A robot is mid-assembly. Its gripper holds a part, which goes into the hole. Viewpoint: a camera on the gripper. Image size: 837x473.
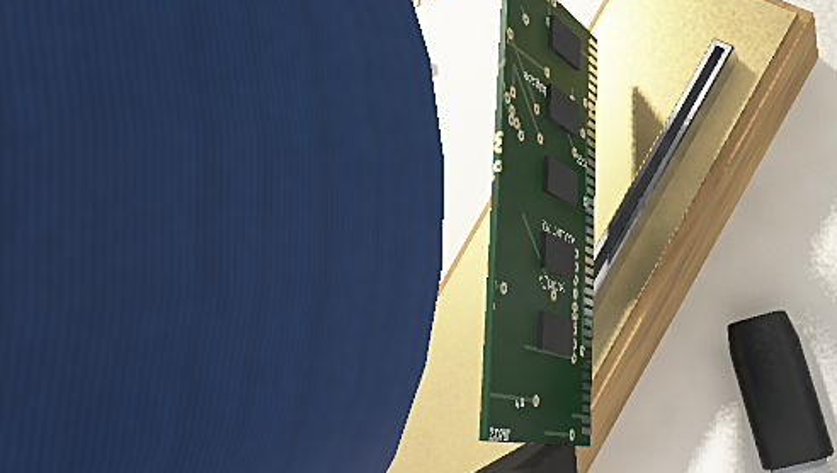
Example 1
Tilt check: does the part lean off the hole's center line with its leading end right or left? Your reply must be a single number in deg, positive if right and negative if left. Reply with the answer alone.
10
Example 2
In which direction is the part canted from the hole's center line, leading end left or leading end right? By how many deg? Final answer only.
Right, 10°
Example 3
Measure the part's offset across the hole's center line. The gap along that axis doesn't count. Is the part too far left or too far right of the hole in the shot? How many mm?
Left, 4.9 mm
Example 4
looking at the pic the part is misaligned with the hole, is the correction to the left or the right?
to the right
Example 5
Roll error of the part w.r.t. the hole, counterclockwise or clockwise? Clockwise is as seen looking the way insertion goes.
Counterclockwise
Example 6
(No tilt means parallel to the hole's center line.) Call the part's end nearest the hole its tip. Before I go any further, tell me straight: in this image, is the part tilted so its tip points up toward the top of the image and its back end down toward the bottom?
No
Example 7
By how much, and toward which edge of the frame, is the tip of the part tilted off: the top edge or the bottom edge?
2° toward the bottom edge
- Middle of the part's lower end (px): [591, 230]
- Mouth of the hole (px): [620, 223]
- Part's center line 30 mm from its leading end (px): [514, 190]
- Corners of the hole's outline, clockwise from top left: [712, 50], [722, 54], [526, 401], [517, 395]
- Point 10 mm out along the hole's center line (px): [608, 212]
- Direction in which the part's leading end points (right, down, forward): [0.46, 0.25, 0.85]
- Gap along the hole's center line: 4.9 mm
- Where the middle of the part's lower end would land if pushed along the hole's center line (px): [597, 235]
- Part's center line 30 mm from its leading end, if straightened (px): [541, 193]
